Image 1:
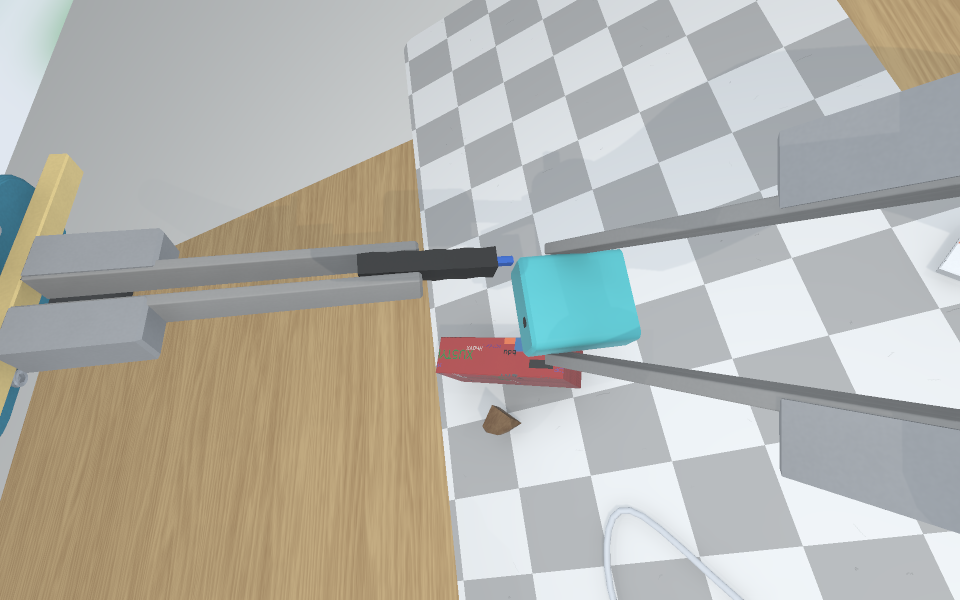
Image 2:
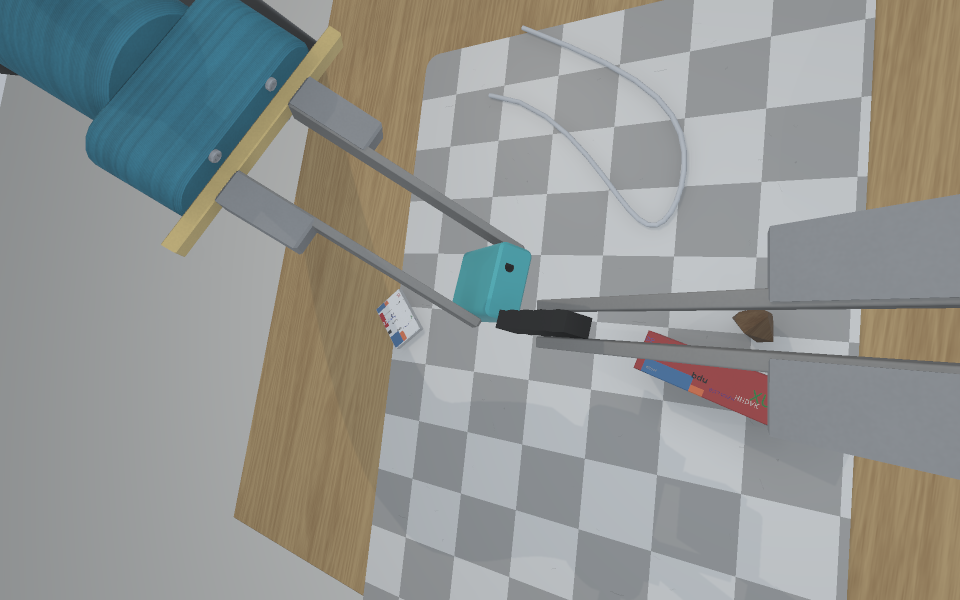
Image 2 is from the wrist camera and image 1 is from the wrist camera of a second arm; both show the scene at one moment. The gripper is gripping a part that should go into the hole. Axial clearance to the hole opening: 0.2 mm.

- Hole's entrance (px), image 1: (524, 323)
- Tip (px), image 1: (512, 261)
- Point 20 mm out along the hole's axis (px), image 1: (459, 330)
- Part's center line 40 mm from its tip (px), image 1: (385, 267)
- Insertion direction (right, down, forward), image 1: [0.98, -0.10, 0.16]
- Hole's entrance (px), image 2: (509, 267)
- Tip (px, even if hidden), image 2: (501, 321)
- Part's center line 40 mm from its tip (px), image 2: (562, 324)
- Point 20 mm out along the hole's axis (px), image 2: (538, 261)
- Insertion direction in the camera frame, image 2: [-0.47, 0.03, 0.88]
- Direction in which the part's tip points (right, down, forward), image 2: [-0.43, 0.02, 0.90]
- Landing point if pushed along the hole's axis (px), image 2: (501, 321)
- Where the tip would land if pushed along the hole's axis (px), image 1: (513, 261)
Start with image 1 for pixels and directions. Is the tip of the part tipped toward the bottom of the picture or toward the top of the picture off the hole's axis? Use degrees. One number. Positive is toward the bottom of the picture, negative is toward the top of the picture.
+2
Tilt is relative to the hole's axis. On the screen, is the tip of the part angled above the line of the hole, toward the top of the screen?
No
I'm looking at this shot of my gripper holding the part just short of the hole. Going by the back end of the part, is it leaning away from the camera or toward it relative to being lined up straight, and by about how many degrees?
Toward the camera, 2°
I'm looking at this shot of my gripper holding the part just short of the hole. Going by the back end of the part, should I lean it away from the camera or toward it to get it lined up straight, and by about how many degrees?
Away from the camera, 2°
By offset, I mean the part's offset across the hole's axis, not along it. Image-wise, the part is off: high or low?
High
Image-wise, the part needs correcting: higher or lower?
Lower
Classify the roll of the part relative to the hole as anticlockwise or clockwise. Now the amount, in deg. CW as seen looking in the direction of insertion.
Can't tell exactly from this view: probably between 15 deg clockwise and 13 deg anticlockwise. A closer look or another angle would help.
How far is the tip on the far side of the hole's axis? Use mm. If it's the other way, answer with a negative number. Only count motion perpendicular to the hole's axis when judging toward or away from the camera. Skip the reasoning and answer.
+8
